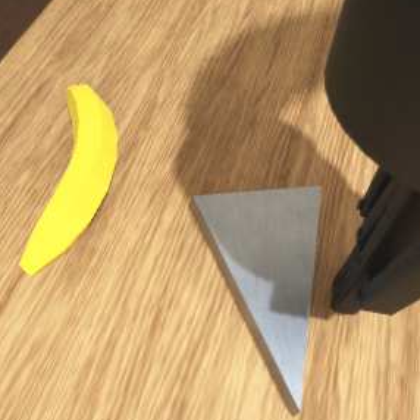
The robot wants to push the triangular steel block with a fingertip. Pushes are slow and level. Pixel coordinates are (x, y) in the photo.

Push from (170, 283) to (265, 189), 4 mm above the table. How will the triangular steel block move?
It slides, and turns clockwise by about 40° (seen from above).
